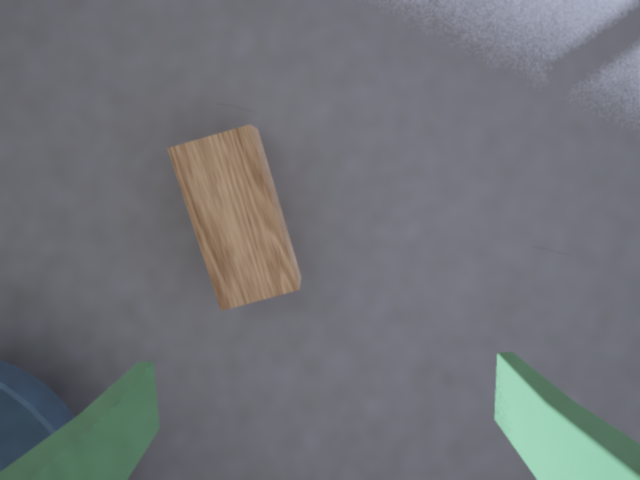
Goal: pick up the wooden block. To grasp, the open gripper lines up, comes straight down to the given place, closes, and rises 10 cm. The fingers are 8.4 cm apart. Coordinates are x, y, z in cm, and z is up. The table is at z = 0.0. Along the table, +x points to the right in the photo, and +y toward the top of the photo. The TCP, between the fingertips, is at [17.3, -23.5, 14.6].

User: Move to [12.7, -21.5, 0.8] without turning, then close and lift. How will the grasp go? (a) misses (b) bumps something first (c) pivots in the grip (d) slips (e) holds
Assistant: e

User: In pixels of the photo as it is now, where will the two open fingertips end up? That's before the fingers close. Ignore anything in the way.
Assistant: [165, 233] and [315, 229]

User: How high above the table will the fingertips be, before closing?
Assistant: 0.8 cm
